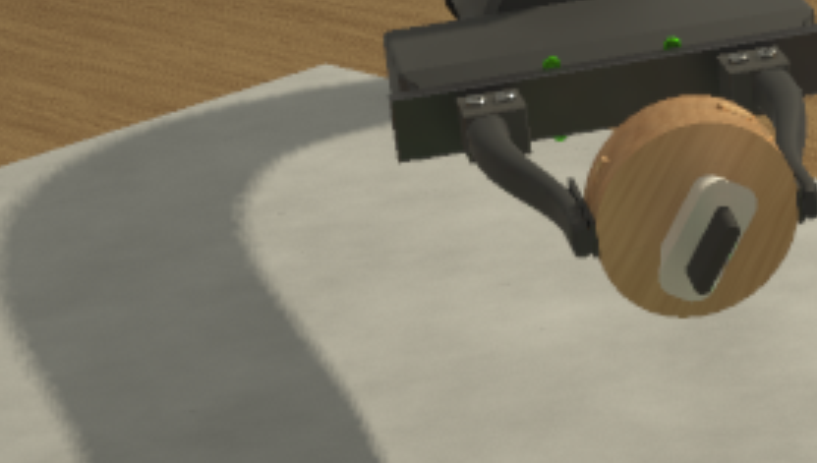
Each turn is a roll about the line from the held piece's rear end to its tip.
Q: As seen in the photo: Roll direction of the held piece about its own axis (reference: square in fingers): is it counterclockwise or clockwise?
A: Clockwise
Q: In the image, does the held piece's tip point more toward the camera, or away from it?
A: Toward
